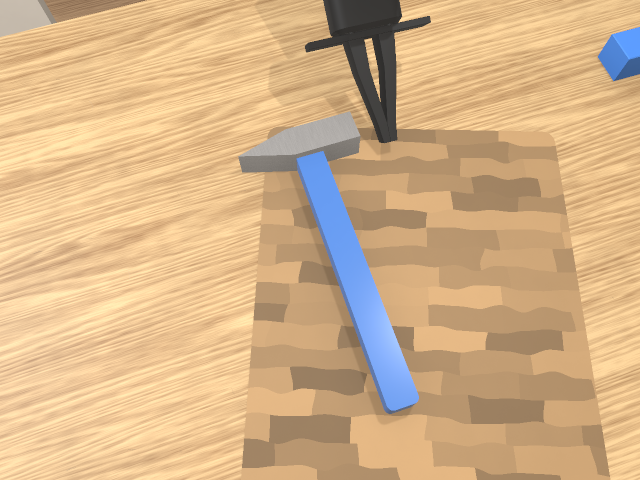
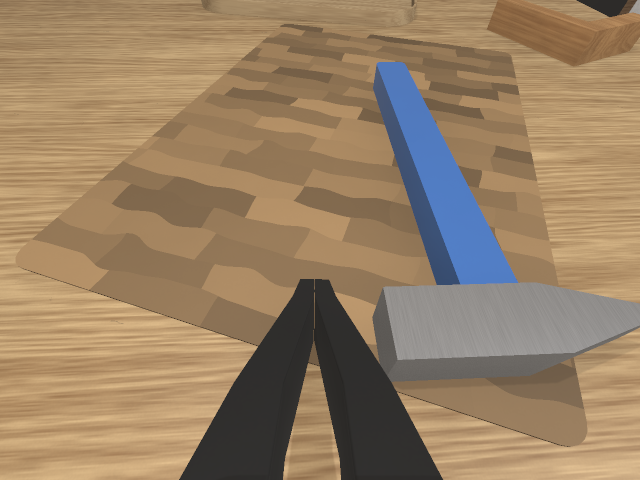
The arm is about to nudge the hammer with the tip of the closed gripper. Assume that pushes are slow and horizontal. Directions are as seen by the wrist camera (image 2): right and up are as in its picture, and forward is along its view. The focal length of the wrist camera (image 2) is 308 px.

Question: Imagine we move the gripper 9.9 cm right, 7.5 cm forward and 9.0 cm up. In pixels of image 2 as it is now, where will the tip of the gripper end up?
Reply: (462, 145)

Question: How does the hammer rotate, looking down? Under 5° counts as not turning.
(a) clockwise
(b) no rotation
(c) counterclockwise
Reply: a
